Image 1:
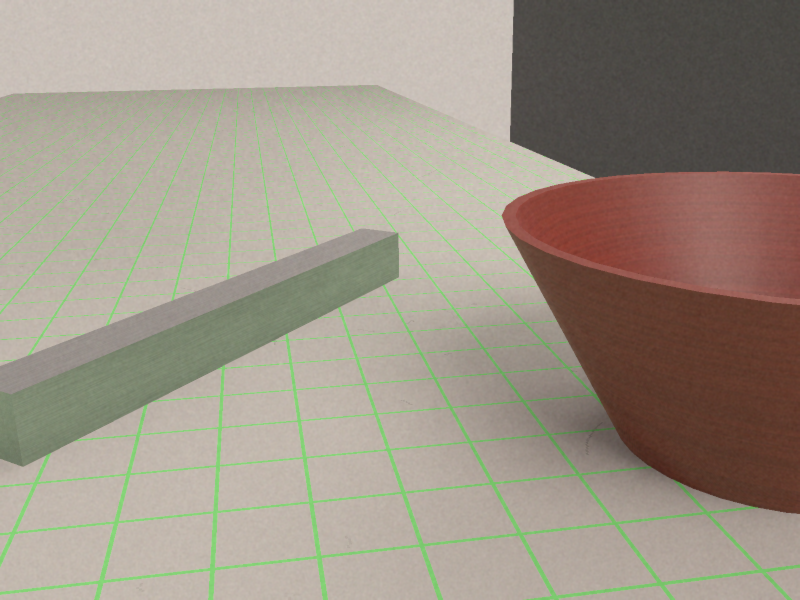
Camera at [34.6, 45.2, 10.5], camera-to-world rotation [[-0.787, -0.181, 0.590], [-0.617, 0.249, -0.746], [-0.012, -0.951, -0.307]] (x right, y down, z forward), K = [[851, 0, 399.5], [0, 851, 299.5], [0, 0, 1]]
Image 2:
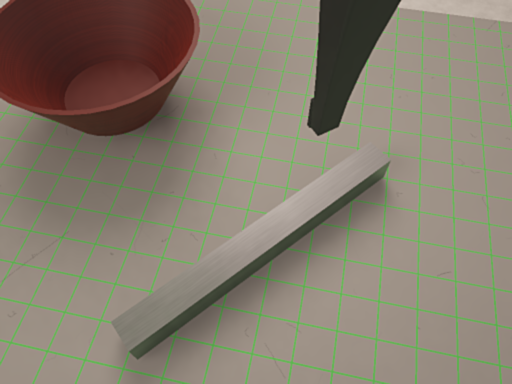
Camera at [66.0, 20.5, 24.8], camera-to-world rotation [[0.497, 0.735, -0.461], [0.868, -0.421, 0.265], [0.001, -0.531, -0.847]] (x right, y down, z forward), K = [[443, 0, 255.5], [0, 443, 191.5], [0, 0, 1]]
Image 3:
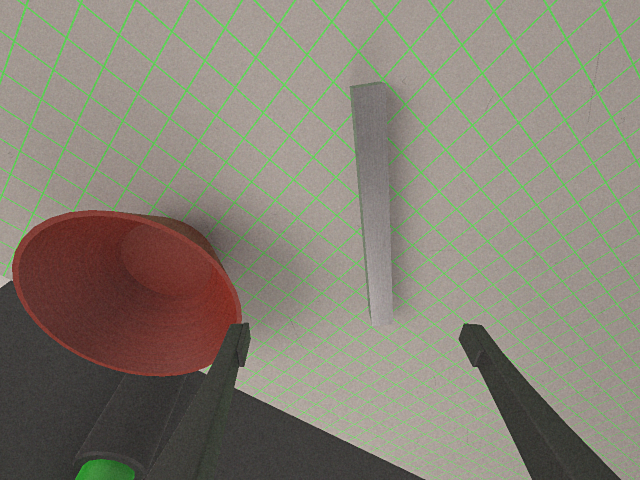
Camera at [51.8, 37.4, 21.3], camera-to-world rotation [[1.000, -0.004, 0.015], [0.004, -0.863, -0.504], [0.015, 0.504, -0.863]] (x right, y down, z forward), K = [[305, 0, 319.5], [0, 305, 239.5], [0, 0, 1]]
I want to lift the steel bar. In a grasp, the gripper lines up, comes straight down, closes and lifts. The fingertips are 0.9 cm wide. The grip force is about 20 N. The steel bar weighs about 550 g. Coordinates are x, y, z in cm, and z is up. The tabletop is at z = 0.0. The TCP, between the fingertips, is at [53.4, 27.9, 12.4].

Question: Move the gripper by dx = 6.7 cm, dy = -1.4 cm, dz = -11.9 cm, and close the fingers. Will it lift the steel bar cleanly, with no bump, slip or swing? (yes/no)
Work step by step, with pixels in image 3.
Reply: Open fingertips: [368, 223] and [478, 225]
Their height above the table: 0.5 cm
Way in: a finger hits the steel bar at [370, 237].
Answer: no

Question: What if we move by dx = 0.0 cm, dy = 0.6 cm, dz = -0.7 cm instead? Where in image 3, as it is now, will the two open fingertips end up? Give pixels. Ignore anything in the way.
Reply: [251, 306] and [456, 307]

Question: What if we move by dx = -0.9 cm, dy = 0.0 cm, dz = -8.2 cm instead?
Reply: [259, 232] and [393, 233]

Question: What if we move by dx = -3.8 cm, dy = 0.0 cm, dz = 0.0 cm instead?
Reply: [155, 330] and [367, 331]

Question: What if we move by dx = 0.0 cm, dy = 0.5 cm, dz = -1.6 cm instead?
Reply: [254, 295] and [447, 296]

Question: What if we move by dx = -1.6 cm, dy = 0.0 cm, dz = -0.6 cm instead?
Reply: [214, 319] and [417, 319]

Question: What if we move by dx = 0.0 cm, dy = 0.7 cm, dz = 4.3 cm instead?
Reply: [217, 434] and [531, 432]
